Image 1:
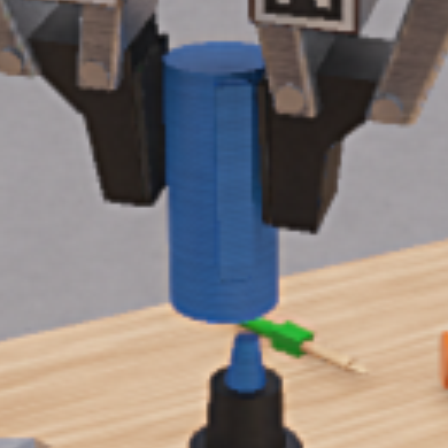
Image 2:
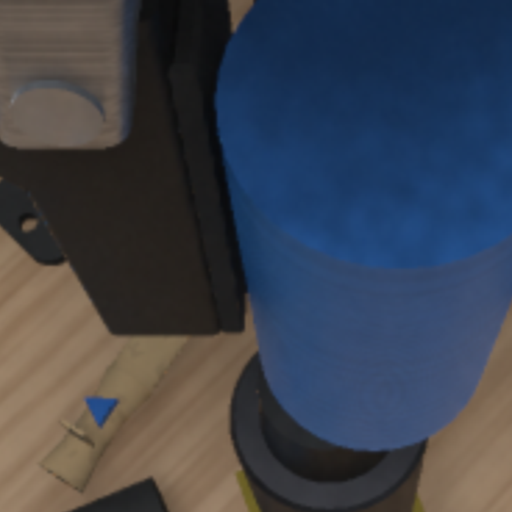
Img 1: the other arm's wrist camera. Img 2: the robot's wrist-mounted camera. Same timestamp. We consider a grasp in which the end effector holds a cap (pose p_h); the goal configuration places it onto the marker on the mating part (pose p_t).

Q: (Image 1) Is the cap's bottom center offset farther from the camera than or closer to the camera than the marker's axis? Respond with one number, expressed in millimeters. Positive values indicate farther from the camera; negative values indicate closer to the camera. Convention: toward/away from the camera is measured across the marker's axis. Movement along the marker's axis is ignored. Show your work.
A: Image 1: bottom at x=224, y=300, marker at x=246, y=337
Image 2: bottom at x=373, y=340, marker at x=324, y=356
Let g be the gap along the axis, d the offset away from image 1's camera, and s the offset to the right in image 1
s ≈ -3.9 mm
In image 1 it looks 6.4 mm out along the axis: 0.89 g + 0.46 d = 6.4
In image 2 it looks 1.0 mm out along the axis: 0.28 g - 0.94 d - 0.2 s = 1.0
Solving: g = 6.3 mm, d = 1.7 mm
So: 1.7

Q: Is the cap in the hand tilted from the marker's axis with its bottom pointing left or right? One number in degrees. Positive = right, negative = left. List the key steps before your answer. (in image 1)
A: Bottom at x=224, y=300
30 mm back along its center line: x=221, y=139
If it were straight, that would be at x=225, y=140
The difference has a component of 3.3 px left
At about 5.92 px/mm, that's 3.3 / 5.92 = 0.6 mm
Its top leans asin(0.6 / 30) = 1° that way, so its bottom points right
So: 1

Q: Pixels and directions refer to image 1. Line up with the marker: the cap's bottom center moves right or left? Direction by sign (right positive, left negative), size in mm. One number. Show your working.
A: Bottom at x=224, y=300, marker at x=246, y=337
Gap along the axis ≈ 6.4 mm
Pushed straight on, it lands at x=224, y=333
Its miss has a component of 22.3 px left
Scale that way ≈ 5.66 px/mm
Offset = 22.3 / 5.66 = 3.9 mm
So: 3.9
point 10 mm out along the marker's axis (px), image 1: x=247, y=286
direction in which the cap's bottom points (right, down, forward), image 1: [0.02, 0.94, 0.35]
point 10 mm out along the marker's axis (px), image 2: x=321, y=322
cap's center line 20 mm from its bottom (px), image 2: x=381, y=258
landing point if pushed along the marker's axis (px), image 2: x=372, y=361
